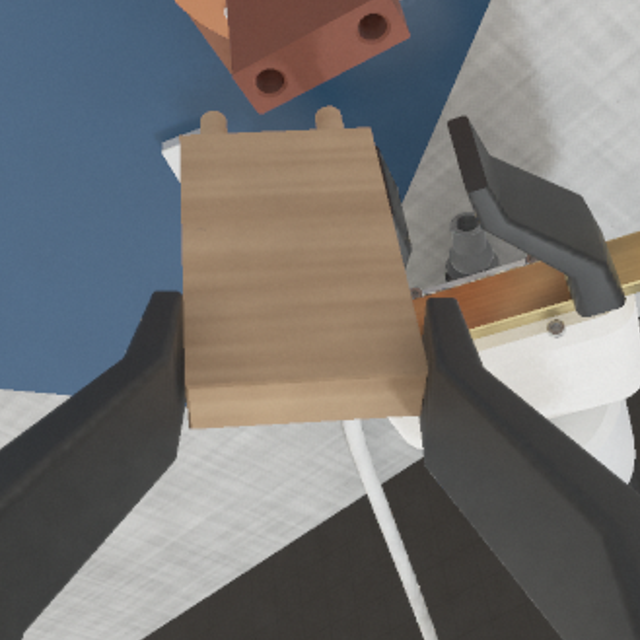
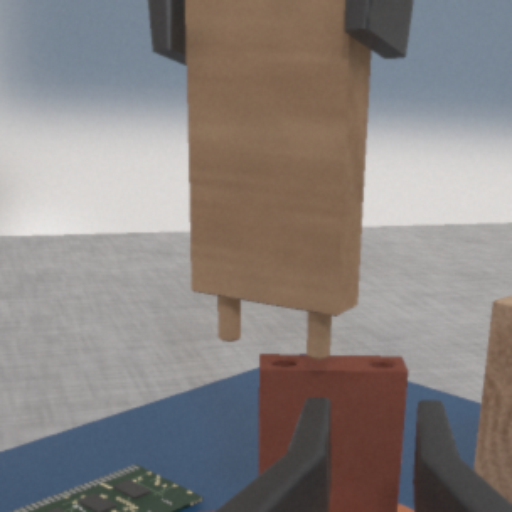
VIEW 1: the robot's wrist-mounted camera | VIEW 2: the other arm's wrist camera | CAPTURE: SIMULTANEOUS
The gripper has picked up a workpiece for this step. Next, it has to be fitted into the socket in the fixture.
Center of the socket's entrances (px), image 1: (320, 56)
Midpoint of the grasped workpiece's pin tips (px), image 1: (270, 117)
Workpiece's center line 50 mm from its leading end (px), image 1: (294, 303)
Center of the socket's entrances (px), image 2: (332, 362)
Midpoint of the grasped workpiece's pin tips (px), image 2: (272, 347)
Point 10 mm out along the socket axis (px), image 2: (334, 320)
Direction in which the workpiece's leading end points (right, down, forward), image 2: [-0.05, 0.93, 0.36]
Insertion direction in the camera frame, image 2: [-0.05, 0.93, 0.36]
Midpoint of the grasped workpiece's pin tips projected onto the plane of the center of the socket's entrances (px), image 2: (272, 367)
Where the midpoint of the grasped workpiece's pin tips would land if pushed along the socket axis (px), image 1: (268, 103)
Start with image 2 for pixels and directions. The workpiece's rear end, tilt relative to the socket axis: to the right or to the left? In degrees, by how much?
0.0 degrees
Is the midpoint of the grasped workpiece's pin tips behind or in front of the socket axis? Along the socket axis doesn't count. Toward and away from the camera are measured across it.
In front
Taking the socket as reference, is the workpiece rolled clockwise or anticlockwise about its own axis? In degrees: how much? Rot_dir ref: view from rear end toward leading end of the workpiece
Clockwise, 30.1 degrees
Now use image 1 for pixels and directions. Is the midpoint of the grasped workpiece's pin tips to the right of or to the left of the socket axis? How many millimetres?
Left, 11.3 mm
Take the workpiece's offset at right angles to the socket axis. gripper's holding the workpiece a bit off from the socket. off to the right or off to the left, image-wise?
to the left
